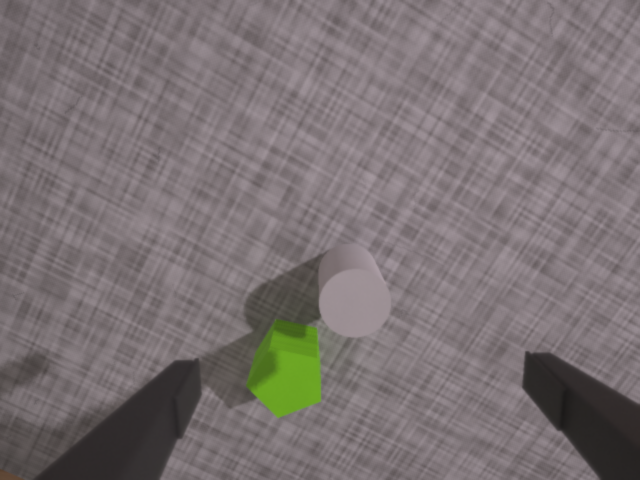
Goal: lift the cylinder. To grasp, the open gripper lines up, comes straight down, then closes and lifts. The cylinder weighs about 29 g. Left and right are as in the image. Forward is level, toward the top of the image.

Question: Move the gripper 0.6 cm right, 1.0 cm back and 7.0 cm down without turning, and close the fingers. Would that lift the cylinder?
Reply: No
